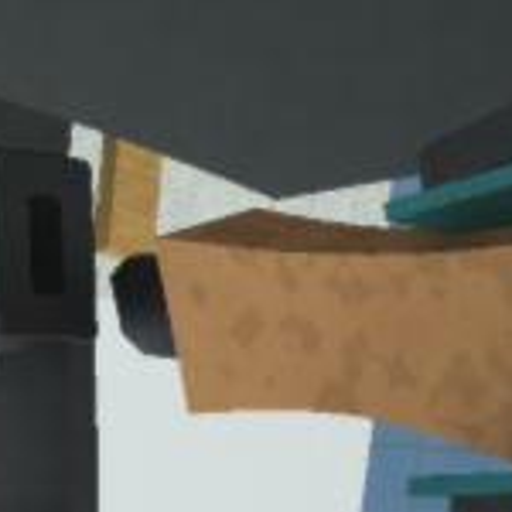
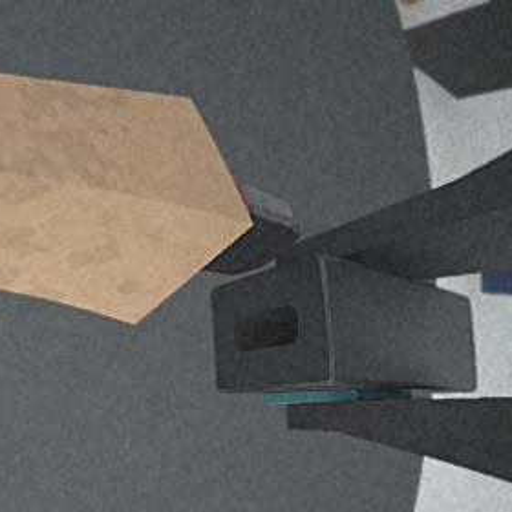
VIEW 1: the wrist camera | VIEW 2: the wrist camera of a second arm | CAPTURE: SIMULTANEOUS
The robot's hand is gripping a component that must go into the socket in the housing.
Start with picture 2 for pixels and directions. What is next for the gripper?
Tilt the component's back end 2.4 degrees toward the bottom of the picture and 6.4 degrees away from the viewer, pivoting on its leading end. Turn it 18.2 degrees clockwise, as seen from its back end. Shift the component 9.2 mm toward the bottom of the picture and 3.4 mm away from the viewer. Then guide it straight in.
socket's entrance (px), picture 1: (46, 244)
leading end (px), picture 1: (124, 303)
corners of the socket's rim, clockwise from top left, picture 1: (27, 191), (60, 195), (64, 296), (31, 294)
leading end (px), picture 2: (275, 243)
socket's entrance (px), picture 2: (264, 329)
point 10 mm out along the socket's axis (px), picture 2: (195, 323)
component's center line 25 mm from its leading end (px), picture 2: (70, 194)
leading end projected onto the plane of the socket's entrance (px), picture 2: (292, 247)
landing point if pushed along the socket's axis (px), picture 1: (109, 305)
